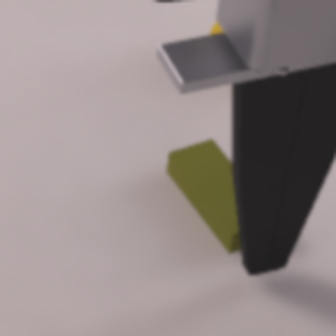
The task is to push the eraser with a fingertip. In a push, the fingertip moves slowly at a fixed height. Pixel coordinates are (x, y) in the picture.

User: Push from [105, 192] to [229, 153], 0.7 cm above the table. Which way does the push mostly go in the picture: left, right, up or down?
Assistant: right

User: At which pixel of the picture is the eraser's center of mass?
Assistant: [220, 195]

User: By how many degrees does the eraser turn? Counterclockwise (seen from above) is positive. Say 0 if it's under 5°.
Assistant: -52
